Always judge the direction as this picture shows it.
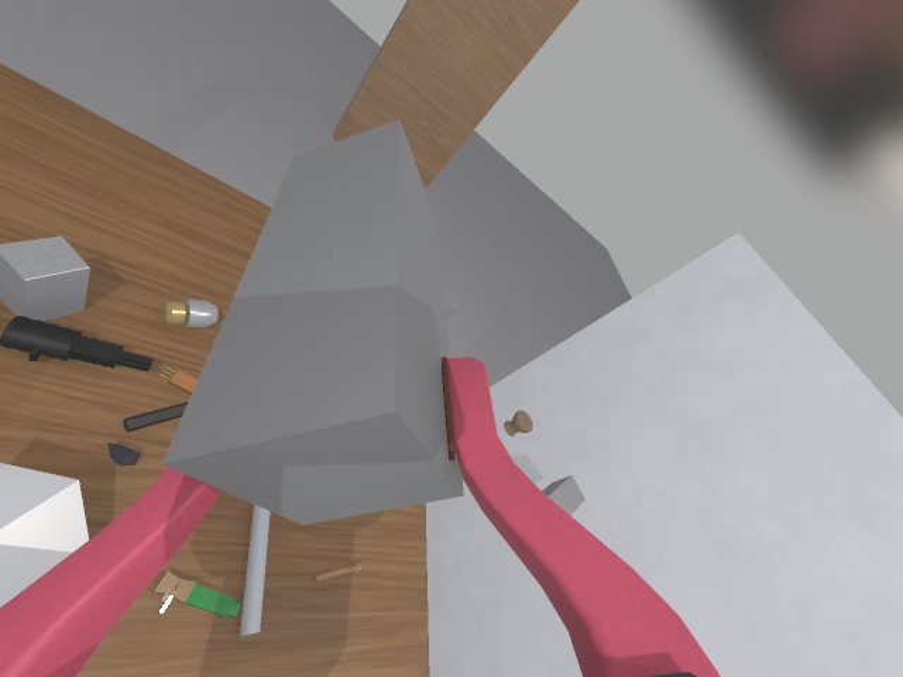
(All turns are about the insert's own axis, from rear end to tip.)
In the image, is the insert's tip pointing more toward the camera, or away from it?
away

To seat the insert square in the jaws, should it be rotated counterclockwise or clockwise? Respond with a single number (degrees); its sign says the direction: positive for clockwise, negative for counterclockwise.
17
